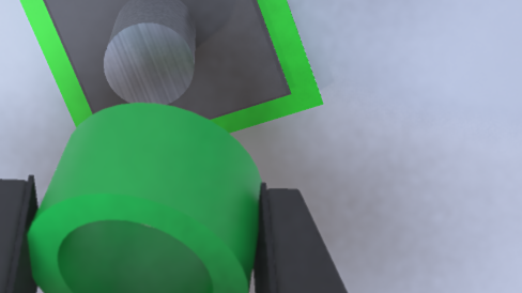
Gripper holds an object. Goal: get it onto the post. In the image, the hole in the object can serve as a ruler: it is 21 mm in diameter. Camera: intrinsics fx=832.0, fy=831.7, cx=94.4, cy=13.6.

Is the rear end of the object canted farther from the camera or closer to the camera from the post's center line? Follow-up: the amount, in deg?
17° farther

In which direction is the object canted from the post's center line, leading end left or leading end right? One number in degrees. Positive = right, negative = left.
7

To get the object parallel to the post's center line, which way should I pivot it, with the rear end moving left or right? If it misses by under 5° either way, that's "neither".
right

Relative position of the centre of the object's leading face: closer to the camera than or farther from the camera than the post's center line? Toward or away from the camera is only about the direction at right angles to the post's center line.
farther

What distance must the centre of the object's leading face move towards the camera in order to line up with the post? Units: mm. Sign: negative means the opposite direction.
0.8
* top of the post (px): (148, 65)
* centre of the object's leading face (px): (161, 180)
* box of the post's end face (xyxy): [103, 22, 194, 107]
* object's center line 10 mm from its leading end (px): (146, 231)
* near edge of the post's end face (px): (154, 23)
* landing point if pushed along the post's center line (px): (172, 73)
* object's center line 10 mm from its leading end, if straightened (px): (157, 216)
